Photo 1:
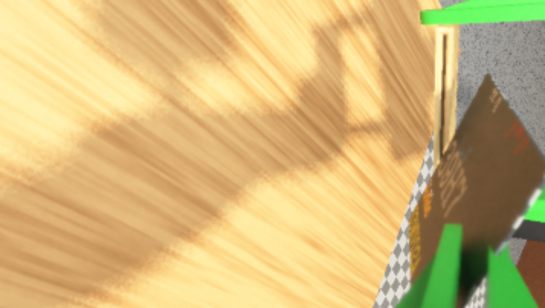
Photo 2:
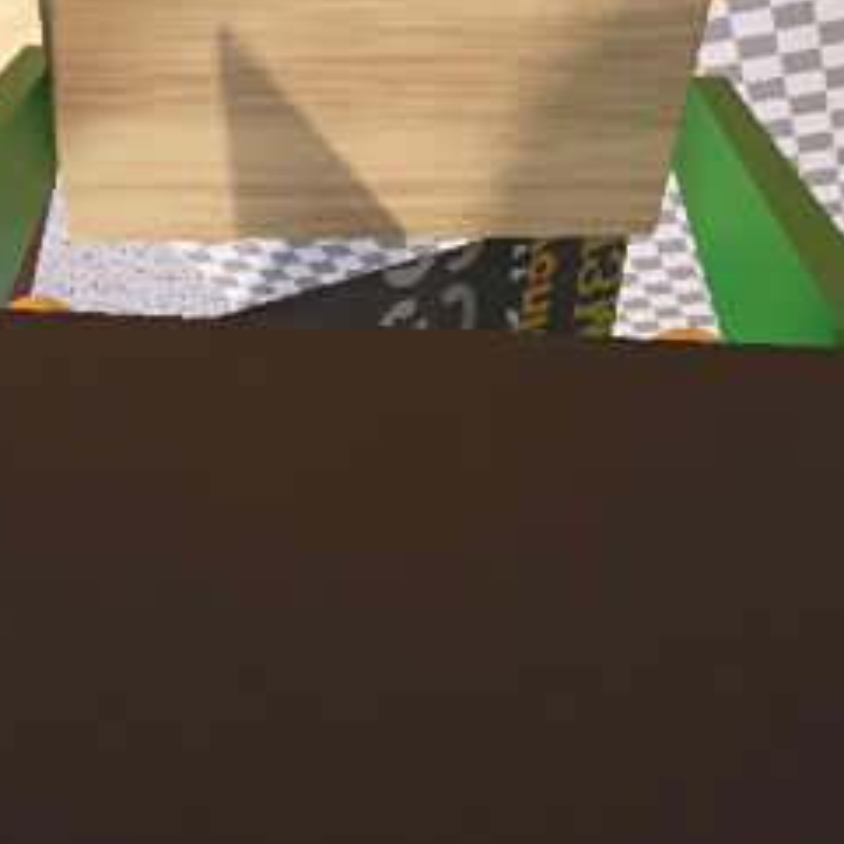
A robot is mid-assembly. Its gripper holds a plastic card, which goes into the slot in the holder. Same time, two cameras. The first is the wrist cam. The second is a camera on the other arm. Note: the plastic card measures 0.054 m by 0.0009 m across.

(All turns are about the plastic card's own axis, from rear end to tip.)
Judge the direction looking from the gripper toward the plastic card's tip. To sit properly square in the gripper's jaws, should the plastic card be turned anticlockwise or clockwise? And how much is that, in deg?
Anticlockwise, 26°
